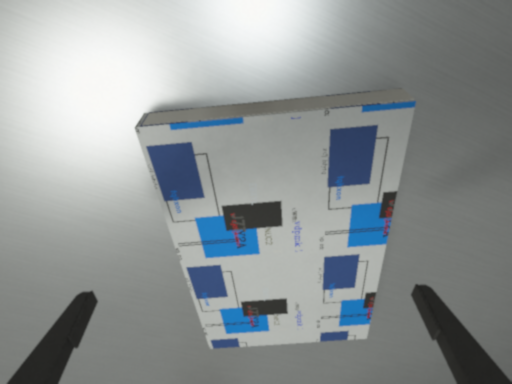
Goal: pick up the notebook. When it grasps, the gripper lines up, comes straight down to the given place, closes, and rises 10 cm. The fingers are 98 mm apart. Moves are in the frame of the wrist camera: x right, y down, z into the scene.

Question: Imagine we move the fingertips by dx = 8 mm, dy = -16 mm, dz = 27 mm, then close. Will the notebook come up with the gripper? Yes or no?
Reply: Yes

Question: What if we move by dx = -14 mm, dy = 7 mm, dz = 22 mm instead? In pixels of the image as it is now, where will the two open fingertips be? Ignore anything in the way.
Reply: (86, 295) and (346, 290)

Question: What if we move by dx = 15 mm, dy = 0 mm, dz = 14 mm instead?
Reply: (159, 282) and (436, 277)

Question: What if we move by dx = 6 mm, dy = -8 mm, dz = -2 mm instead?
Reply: (114, 272) and (436, 266)

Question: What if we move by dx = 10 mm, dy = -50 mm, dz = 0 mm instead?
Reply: (129, 133) and (445, 128)

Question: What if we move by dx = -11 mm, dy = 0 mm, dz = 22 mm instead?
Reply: (95, 277) and (356, 271)
